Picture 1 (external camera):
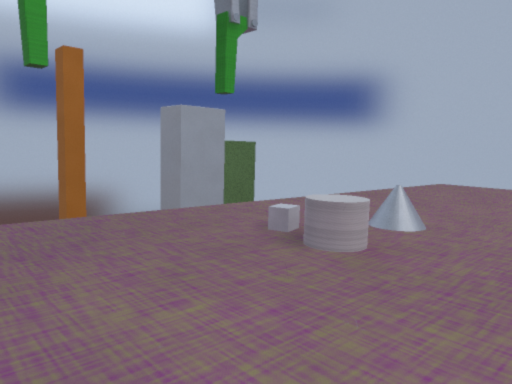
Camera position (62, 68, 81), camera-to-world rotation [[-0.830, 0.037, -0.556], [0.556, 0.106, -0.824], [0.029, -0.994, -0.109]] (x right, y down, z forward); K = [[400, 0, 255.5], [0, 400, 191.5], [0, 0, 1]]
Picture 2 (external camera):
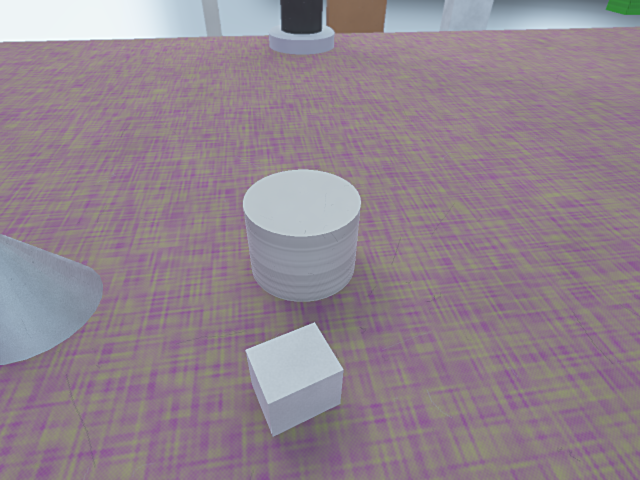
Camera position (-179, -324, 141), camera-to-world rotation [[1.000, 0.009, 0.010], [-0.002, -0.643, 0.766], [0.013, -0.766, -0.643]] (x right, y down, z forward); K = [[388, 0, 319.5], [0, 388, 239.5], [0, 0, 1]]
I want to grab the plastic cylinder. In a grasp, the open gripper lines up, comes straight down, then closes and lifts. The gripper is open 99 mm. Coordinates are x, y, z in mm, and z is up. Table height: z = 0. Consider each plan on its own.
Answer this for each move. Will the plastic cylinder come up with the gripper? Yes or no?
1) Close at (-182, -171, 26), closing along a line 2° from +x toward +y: Yes
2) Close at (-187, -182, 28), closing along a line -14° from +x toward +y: Yes
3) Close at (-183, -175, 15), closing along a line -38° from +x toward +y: Yes
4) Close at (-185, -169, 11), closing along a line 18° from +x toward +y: Yes
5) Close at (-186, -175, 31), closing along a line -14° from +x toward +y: Yes
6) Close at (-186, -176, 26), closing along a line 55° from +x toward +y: Yes
